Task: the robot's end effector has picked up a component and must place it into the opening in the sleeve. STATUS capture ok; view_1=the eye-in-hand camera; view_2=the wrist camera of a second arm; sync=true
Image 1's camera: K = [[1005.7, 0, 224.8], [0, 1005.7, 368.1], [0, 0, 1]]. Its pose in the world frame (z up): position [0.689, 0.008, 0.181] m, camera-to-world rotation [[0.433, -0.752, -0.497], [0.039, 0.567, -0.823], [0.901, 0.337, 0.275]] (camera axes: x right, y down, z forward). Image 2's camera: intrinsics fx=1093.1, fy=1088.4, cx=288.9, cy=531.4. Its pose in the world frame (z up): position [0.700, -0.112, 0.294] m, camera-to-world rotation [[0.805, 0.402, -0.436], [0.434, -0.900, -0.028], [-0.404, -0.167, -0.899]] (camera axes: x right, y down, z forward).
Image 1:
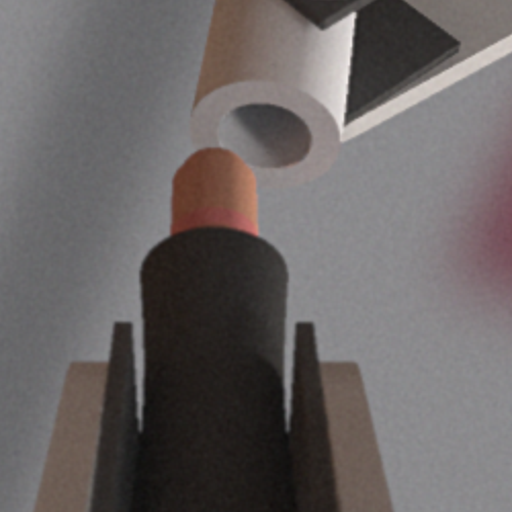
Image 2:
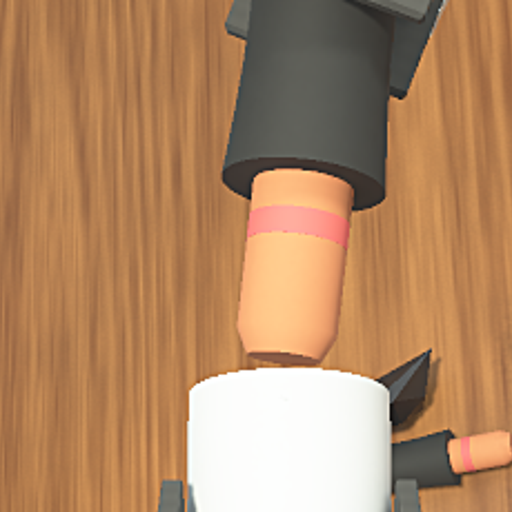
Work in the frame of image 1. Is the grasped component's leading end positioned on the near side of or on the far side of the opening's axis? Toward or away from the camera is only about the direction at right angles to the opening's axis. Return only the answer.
far side

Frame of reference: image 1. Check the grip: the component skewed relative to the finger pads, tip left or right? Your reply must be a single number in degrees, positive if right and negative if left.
0

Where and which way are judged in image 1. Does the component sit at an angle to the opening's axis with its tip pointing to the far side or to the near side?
far side

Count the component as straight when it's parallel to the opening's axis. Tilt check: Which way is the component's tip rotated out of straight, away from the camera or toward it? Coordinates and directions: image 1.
The tip is rotated 7° away from the camera.
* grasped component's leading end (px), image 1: [214, 170]
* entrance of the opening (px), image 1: [264, 138]
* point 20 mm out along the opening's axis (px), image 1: [242, 277]
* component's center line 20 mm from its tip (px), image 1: [214, 304]
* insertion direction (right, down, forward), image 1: [0.14, -0.86, 0.49]
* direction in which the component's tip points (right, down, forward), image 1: [-0.01, -0.81, 0.59]
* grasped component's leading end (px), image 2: [284, 358]
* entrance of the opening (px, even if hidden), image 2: [289, 397]
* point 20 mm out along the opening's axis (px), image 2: [289, 187]
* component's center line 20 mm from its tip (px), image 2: [307, 150]
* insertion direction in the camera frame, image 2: [0.00, 0.99, -0.15]
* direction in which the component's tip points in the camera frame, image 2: [-0.11, 0.99, -0.01]
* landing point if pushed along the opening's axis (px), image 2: [284, 412]
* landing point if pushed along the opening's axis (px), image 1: [220, 136]
